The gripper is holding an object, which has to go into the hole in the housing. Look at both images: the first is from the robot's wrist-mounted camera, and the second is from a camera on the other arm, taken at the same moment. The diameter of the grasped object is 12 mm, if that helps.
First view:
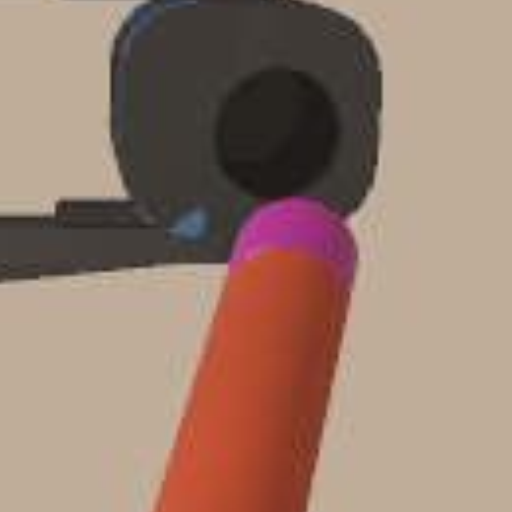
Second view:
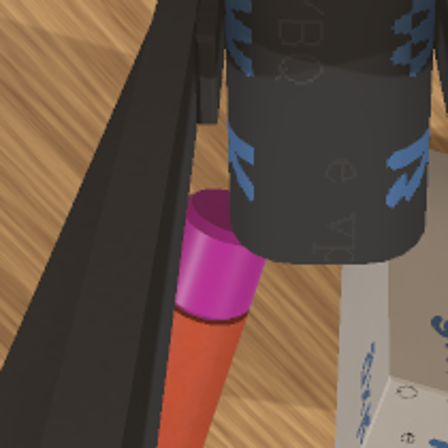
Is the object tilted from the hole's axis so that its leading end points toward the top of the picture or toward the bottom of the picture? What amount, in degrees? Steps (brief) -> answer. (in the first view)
Leading end at [297, 252]
30 mm back along its center line: [257, 406]
If it were straight, that would be at [336, 304]
The difference has a component of 106.9 px toward the bottom of the picture
At about 11.72 px/mm, that's 106.9 / 11.72 = 9.1 mm
Its back end leans asin(9.1 / 30) = 18° that way, so its leading end points toward the top of the picture
Final answer: up, 18°

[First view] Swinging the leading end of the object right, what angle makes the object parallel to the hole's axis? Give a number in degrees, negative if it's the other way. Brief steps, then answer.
Leading end at [297, 252]
30 mm back along its center line: [257, 406]
If it were straight, that would be at [336, 304]
The difference has a component of 71.2 px left
At about 11.73 px/mm, that's 71.2 / 11.73 = 6.1 mm
Its back end leans asin(6.1 / 30) = 12° that way, so its leading end points right
Final answer: -12

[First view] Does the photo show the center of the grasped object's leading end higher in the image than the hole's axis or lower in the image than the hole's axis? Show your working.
Leading end at [297, 252], hole at [277, 134]
Gap along the axis ≈ 6.8 mm
Pushed straight in, it lands at [290, 242]
Its miss has a component of 108.2 px toward the bottom of the picture
Scale that way ≈ 10.35 px/mm
Offset = 108.2 / 10.35 = 10.5 mm
Final answer: lower

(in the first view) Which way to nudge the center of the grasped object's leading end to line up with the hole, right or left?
left
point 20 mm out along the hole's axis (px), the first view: [299, 155]
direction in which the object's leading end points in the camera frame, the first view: [0.21, -0.62, 0.76]
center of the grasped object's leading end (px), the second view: [230, 210]
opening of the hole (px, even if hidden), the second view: [317, 172]
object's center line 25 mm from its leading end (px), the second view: [171, 391]
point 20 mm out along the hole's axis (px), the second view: [316, 306]
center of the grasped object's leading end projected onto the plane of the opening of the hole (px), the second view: [229, 163]

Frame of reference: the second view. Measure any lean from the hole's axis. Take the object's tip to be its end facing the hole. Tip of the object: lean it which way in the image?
Left
